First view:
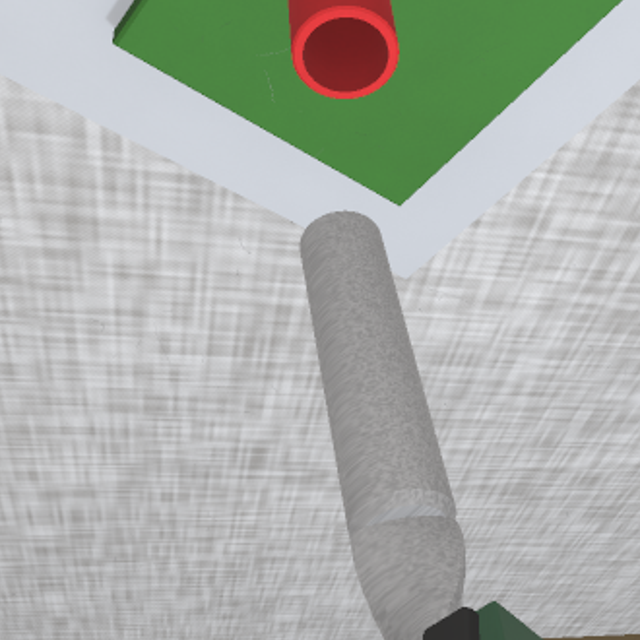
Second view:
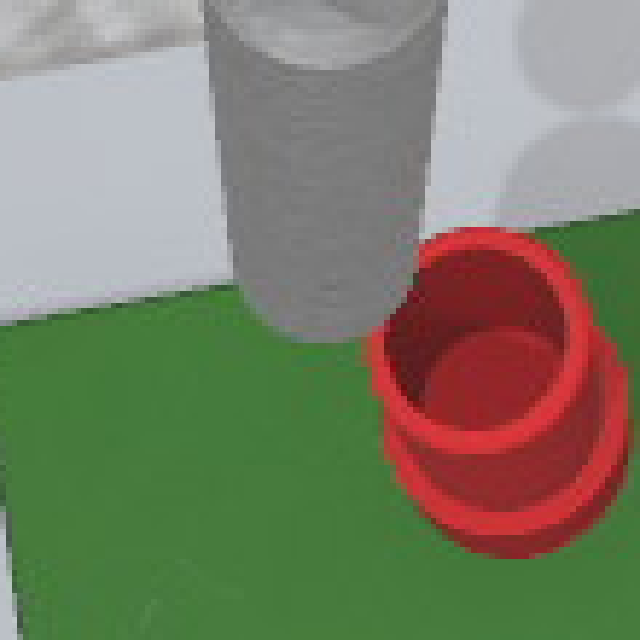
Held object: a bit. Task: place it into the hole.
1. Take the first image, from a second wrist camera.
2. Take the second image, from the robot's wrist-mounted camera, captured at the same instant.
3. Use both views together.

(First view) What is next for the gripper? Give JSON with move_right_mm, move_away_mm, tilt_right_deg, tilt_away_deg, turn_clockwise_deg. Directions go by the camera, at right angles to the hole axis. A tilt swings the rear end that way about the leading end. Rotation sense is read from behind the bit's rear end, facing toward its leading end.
{"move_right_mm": 3.8, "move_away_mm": -5.6, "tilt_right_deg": -4, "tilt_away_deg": 7, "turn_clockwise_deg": 0}
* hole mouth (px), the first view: (346, 56)
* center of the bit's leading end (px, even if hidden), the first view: (339, 239)
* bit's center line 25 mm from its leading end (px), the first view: (369, 371)
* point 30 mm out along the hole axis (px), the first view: (362, 191)
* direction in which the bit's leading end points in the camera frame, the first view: [-0.21, -0.71, 0.67]
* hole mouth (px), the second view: (475, 339)
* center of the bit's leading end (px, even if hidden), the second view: (323, 256)
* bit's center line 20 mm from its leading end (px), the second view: (324, 144)
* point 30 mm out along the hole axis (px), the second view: (436, 231)
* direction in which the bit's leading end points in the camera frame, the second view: [0.00, 0.03, 1.00]
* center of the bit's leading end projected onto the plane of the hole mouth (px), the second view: (385, 369)
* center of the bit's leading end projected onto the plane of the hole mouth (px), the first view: (325, 89)
